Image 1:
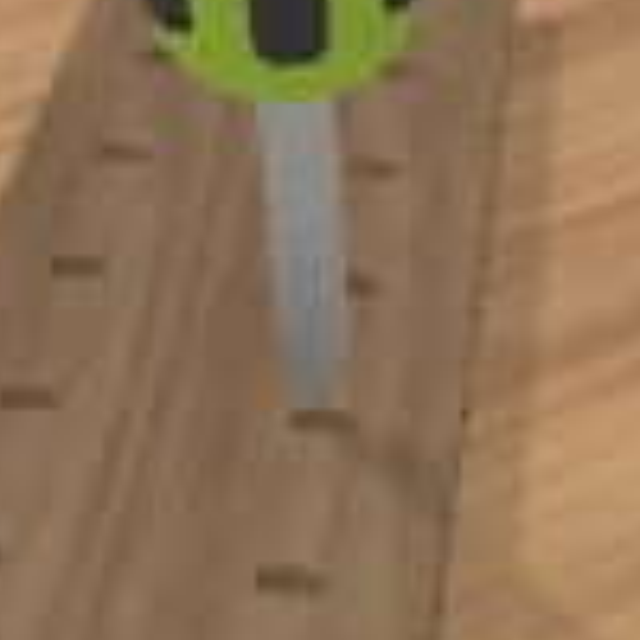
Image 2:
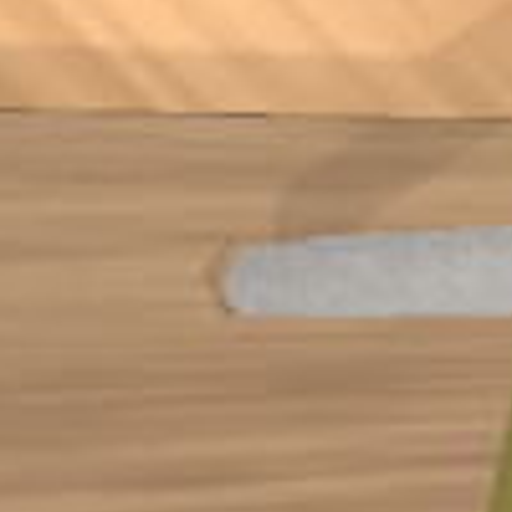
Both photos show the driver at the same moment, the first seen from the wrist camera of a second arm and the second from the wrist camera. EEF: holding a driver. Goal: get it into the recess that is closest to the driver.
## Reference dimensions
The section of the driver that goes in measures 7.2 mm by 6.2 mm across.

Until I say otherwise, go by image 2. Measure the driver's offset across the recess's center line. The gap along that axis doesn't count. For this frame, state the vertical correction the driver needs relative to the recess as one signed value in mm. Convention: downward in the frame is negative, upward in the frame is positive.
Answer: +1 mm
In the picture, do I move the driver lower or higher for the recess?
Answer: Move it higher in the picture.
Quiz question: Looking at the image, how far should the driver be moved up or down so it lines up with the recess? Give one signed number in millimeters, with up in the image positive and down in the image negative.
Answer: +1 mm
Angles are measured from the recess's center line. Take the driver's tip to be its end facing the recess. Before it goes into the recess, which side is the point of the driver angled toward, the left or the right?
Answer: It's angled toward the left.
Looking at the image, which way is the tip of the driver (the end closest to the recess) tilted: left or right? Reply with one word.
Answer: left
